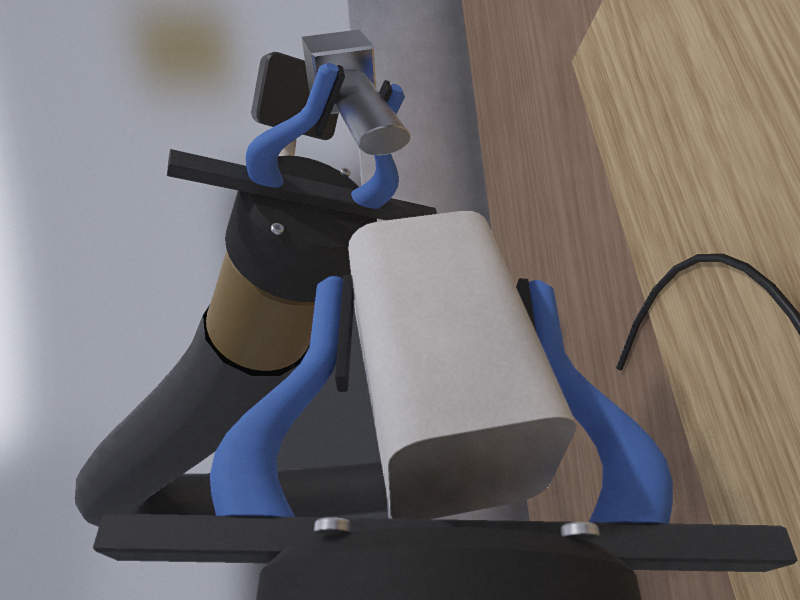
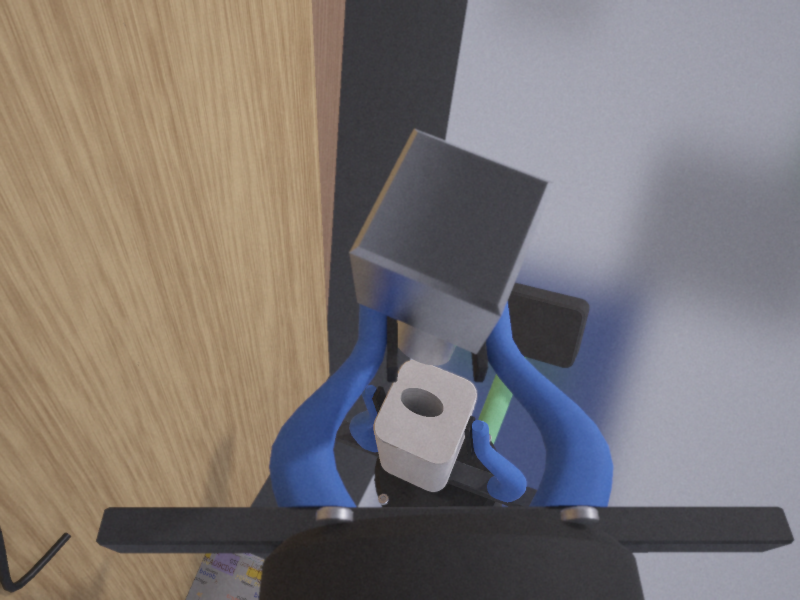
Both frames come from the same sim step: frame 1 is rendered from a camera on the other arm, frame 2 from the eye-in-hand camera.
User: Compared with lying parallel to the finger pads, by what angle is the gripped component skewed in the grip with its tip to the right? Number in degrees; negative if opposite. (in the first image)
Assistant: 1
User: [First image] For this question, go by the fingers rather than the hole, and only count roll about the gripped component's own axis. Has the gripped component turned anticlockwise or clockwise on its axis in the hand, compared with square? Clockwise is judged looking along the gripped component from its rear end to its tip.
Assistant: clockwise
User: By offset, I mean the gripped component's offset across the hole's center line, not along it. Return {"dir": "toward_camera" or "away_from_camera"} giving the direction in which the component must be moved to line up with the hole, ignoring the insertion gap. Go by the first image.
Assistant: {"dir": "toward_camera"}
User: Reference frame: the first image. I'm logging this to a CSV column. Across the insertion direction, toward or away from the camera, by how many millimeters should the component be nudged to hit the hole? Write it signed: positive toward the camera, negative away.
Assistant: 3
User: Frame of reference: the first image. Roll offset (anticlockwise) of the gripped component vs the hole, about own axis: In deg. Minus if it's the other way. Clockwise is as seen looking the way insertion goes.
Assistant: 0
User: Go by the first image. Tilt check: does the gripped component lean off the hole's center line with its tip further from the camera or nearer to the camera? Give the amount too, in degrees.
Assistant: 7° nearer
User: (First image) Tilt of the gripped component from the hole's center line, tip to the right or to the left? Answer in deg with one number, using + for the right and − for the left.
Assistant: 8
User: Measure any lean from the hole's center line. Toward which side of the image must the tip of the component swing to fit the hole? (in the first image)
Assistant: Left
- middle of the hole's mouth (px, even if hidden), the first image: (428, 264)
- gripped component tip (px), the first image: (385, 140)
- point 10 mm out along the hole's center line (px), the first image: (419, 236)
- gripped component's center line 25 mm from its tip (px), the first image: (365, 111)
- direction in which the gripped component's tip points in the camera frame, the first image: [0.28, 0.61, -0.74]
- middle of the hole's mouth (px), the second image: (421, 402)
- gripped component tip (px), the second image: (422, 346)
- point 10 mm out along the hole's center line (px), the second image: (422, 393)
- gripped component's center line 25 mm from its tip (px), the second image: (429, 321)
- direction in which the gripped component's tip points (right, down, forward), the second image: [-0.02, 0.33, 0.94]
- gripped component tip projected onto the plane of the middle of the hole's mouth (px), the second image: (420, 410)
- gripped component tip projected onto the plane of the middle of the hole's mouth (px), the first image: (425, 274)
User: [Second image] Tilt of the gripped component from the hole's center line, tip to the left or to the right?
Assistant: left
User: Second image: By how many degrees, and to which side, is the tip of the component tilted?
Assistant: 3° to the left
